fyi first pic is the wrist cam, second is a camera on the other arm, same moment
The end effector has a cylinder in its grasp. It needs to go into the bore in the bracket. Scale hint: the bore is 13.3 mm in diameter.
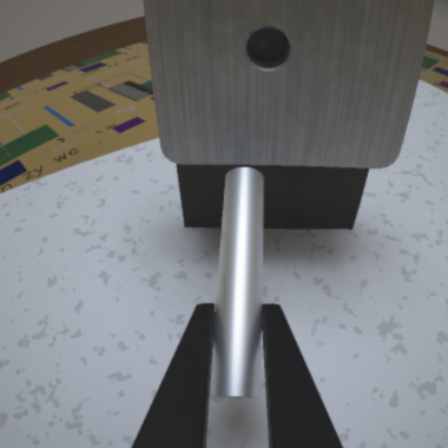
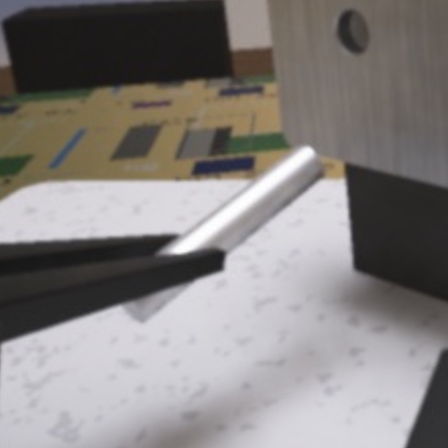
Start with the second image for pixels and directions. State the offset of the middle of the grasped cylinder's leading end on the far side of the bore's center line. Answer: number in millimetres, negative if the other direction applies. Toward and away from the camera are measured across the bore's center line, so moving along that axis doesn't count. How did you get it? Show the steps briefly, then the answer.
The second image: leading end at (310, 162), bore at (351, 32)
The first image: leading end at (244, 179), bore at (268, 48)
Let g be the gap along the axis, d the offset away from the second image's camera, and s the offset downward in the second image
s ≈ 33.5 mm
In the second image it looks 21.9 mm out along the axis: 0.72 g + 0.69 d - 0.07 s = 21.9
In the first image it looks -14.7 mm across the axis (right is positive): -0.99 d + 0.13 s = -14.7
Solving: g = 15.2 mm, d = 19.2 mm
Answer: 19.2
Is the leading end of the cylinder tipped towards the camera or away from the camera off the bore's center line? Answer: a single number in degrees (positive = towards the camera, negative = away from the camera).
7
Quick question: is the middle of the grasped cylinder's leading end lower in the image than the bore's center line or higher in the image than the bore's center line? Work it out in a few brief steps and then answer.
Leading end at (310, 162), bore at (351, 32)
Gap along the axis ≈ 15.0 mm
Pushed straight in, it lands at (345, 148)
Its miss has a component of 109.1 px down in the image
Scale that way ≈ 3.26 px/mm
Offset = 109.1 / 3.26 = 33.5 mm
Answer: Lower
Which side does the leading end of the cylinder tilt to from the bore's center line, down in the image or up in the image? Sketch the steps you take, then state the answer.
Leading end at (310, 162)
50 mm back along its center line: (177, 266)
If it were straight, that would be at (164, 220)
The difference has a component of 50.7 px down in the image
At about 3.83 px/mm, that's 50.7 / 3.83 = 13.2 mm
Its tail end leans asin(13.2 / 50) = 15° that way, so its leading end points up in the image
Answer: Up
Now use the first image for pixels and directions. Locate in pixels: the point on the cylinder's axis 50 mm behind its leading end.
(237, 338)
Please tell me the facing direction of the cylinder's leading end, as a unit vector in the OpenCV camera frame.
[0.05, -0.85, 0.52]
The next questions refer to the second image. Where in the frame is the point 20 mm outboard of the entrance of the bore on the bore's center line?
(300, 44)
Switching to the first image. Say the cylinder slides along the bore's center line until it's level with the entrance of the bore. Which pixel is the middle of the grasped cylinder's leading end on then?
(245, 153)
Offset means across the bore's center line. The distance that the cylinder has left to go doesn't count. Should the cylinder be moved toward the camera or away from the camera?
toward the camera
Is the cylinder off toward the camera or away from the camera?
away from the camera
